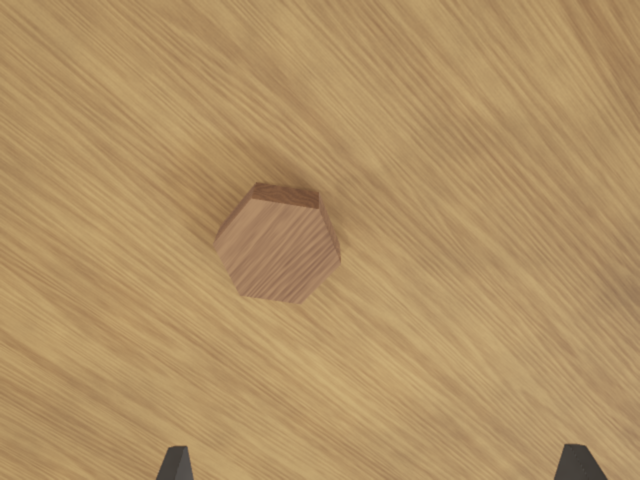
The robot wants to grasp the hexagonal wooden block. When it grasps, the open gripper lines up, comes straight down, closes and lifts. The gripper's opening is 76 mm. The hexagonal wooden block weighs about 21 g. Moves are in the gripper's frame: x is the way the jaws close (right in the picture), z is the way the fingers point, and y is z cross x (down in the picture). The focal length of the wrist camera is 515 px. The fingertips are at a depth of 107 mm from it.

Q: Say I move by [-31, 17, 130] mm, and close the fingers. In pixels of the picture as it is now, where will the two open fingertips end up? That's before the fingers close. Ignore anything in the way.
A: [191, 241] and [361, 240]

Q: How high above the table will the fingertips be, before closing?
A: 5 mm

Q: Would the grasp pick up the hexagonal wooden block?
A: Yes.
